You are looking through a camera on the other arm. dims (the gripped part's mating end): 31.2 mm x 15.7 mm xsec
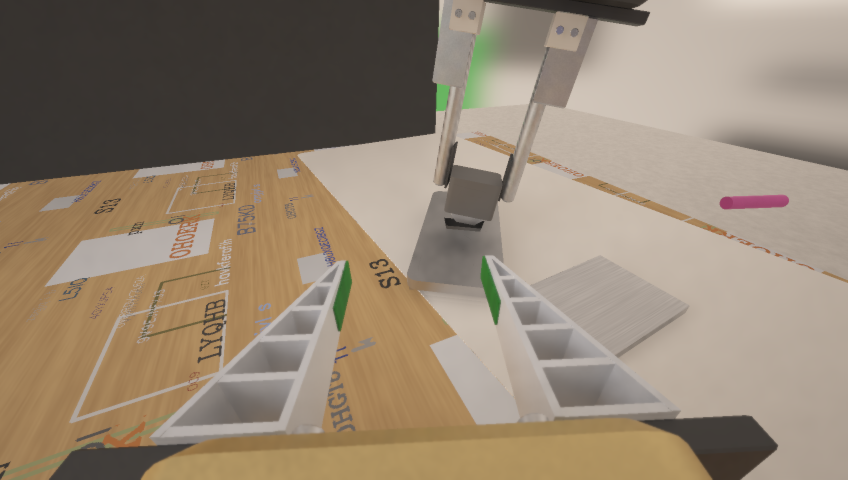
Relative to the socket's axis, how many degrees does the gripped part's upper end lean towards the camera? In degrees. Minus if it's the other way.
0
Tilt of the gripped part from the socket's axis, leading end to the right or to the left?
left
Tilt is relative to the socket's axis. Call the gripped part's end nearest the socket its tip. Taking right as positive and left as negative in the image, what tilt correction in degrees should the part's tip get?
8°
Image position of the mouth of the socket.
(463, 224)
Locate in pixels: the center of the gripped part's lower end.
(465, 220)
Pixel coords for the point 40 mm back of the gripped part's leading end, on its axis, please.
(476, 175)
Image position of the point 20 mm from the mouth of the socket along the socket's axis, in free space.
(465, 203)
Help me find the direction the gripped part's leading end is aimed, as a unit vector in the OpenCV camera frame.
[-0.15, 0.82, 0.55]
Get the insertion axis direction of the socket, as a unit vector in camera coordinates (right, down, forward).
[-0.01, 0.84, 0.54]
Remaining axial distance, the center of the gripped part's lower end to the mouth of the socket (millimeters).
4 mm
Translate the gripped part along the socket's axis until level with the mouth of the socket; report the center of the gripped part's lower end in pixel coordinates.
(464, 224)
